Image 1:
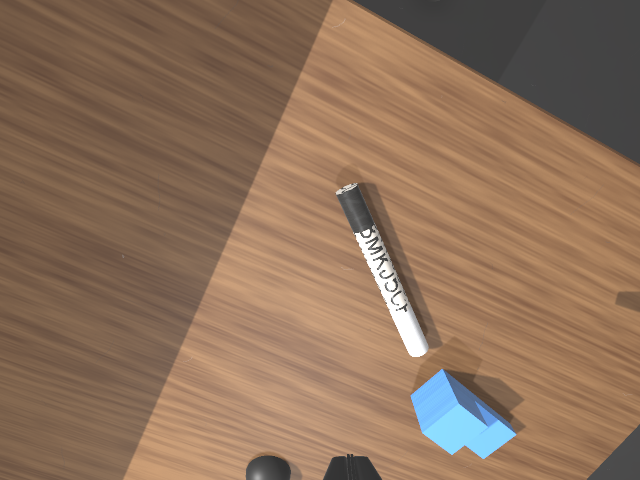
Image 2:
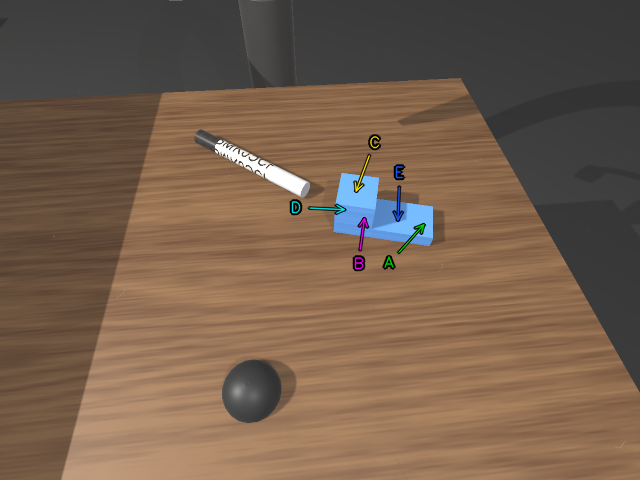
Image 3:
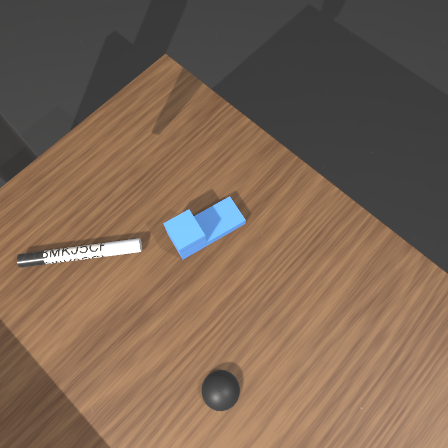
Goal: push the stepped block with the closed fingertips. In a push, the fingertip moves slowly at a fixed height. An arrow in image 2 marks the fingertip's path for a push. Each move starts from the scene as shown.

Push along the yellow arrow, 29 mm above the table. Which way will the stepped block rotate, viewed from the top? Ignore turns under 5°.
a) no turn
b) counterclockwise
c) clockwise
b

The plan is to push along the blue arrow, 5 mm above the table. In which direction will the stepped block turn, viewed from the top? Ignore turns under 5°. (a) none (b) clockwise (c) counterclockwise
b
